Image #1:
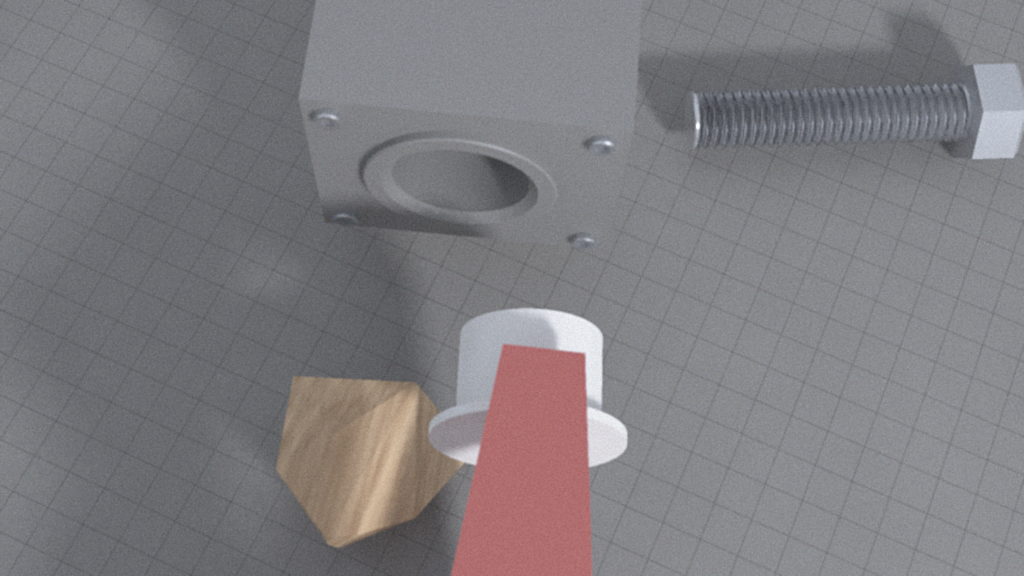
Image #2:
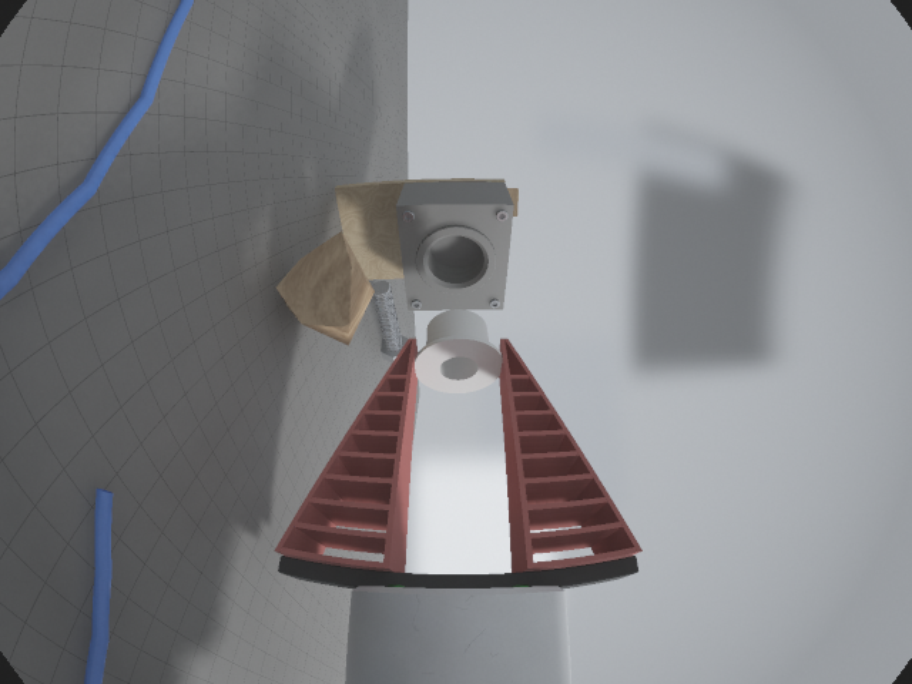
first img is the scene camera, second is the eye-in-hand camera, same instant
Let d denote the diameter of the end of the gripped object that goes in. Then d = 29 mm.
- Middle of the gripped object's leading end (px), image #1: (531, 337)
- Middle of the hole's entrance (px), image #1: (459, 188)
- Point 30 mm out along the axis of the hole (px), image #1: (444, 318)
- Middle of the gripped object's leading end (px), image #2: (457, 331)
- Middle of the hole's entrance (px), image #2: (455, 262)
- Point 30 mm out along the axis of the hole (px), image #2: (456, 298)
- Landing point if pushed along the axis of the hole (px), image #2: (456, 290)
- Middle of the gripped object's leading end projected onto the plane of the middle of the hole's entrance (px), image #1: (544, 196)
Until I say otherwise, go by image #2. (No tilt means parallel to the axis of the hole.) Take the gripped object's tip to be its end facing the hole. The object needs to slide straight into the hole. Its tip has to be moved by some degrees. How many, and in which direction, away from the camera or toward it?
3 degrees, away from the camera.
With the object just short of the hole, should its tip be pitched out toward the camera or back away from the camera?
Back away from the camera
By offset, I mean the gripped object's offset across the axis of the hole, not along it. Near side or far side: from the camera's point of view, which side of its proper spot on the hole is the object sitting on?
Far side
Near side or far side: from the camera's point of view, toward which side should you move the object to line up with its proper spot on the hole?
Near side
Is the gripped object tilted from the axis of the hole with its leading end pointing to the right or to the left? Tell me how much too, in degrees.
2 deg left
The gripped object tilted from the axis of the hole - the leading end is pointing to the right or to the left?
Left
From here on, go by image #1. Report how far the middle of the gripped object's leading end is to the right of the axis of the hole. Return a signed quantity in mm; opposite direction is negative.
18.1
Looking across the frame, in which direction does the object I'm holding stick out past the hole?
To the right.
